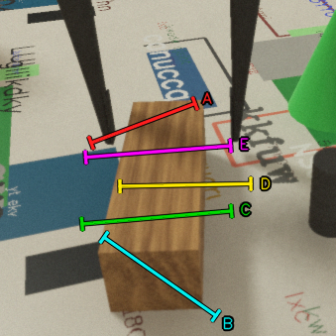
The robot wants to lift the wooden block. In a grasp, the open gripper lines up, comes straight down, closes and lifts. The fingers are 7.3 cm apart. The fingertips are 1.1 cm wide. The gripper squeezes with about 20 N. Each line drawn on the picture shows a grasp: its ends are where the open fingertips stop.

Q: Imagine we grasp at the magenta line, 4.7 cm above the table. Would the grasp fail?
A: Yes
